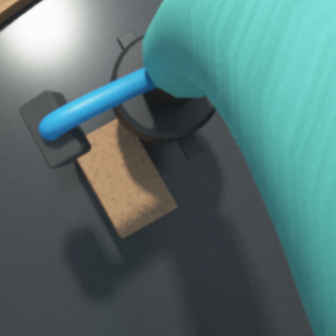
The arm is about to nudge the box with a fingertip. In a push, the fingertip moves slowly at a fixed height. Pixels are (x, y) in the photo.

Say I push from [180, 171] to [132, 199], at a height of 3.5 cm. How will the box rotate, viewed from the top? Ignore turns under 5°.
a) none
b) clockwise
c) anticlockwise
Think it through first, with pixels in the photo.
In the photo, it goes mostly left.
The center of mass is at [121, 177].
The push's line passes below the center of mass.
Pushing left, below the center of mass, turns it clockwise.
Answer: b
